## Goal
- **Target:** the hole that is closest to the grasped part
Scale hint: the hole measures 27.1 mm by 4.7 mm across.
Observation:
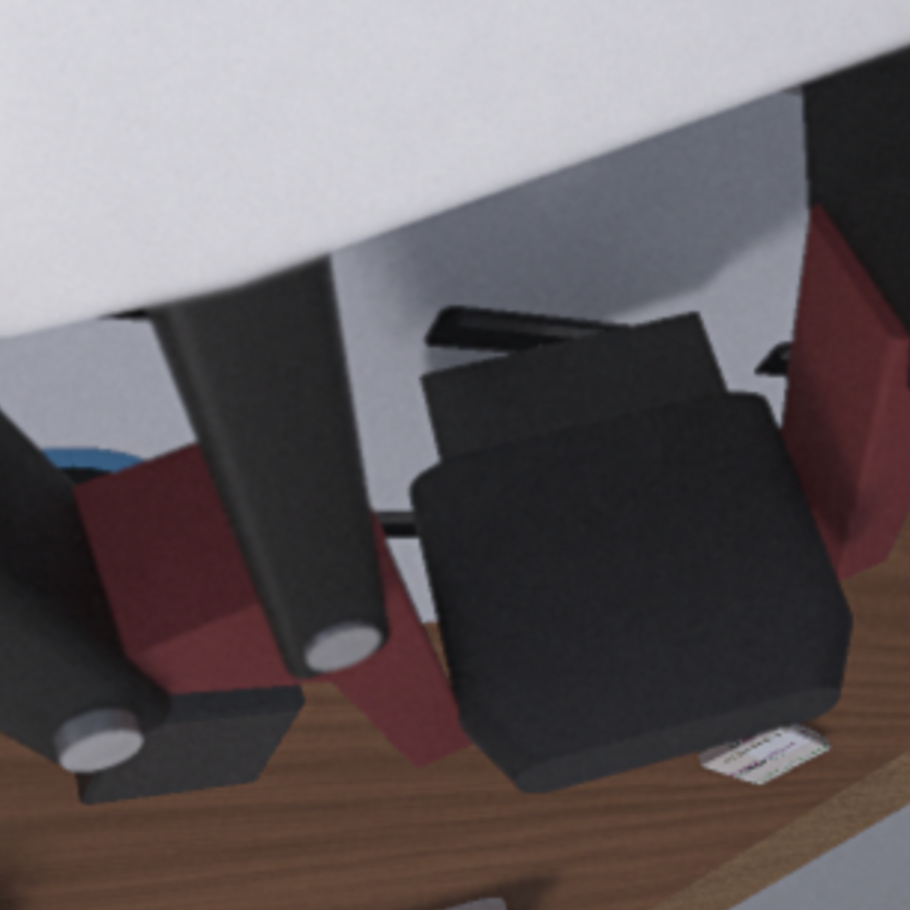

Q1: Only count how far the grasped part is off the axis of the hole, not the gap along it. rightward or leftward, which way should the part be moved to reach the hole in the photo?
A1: rightward

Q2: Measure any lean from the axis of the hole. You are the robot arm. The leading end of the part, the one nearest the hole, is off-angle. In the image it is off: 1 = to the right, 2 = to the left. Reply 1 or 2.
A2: 1

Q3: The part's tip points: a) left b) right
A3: b

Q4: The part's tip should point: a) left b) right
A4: a

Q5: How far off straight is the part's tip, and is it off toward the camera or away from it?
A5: 3.8°, away from the camera

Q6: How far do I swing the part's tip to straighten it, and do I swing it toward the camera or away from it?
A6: 3.8°, toward the camera

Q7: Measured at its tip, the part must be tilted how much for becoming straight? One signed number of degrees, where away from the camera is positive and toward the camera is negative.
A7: -3.8°

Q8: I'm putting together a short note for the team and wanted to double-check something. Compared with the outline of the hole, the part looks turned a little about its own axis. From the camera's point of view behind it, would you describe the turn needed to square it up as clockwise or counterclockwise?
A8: Clockwise

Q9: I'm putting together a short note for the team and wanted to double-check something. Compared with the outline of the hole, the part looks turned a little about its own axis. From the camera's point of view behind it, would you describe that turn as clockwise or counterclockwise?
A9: Counterclockwise

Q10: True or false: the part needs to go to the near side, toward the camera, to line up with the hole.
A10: False

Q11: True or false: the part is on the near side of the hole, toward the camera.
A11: True

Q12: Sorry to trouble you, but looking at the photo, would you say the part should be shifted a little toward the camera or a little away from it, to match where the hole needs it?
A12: away
